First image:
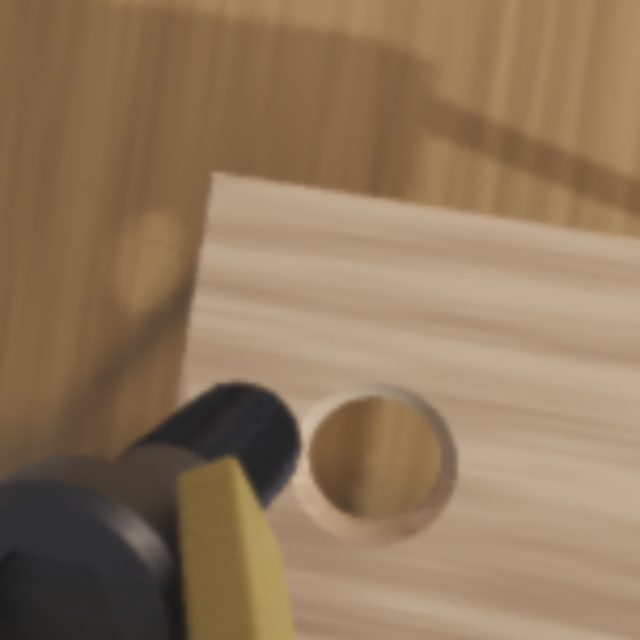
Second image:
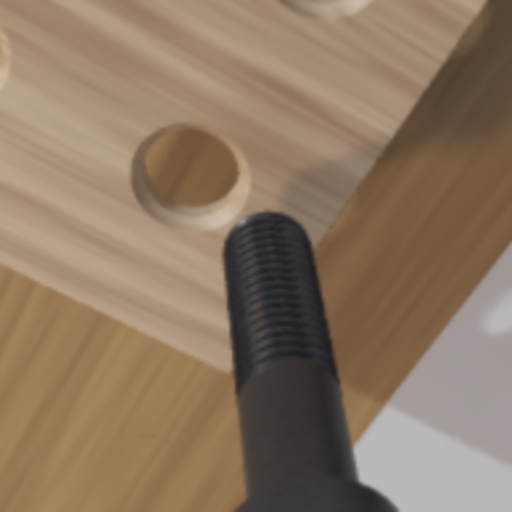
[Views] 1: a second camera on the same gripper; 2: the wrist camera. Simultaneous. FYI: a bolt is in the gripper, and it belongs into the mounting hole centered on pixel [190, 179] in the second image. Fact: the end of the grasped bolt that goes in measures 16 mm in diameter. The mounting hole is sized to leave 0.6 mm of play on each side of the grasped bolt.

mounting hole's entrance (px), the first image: x=373, y=464
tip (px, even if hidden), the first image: x=241, y=441
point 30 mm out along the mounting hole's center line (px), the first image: x=369, y=510
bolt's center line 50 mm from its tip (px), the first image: x=147, y=530
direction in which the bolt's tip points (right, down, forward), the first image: [0.27, -0.15, 0.95]
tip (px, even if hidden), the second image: x=267, y=248
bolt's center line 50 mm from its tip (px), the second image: x=293, y=429
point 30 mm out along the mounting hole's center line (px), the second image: x=174, y=266
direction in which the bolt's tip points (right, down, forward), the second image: [-0.11, -0.60, 0.79]
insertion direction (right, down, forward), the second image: [0.00, -0.59, 0.81]
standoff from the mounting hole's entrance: 7.3 mm
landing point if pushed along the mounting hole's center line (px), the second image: x=268, y=228
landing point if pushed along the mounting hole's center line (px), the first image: x=246, y=432

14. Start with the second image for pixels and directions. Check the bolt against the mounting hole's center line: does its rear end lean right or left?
right

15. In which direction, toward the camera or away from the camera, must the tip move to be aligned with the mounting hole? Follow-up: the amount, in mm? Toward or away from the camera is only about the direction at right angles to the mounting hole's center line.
toward, 7.7 mm

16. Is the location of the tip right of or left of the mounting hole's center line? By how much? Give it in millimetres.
right, 14.8 mm
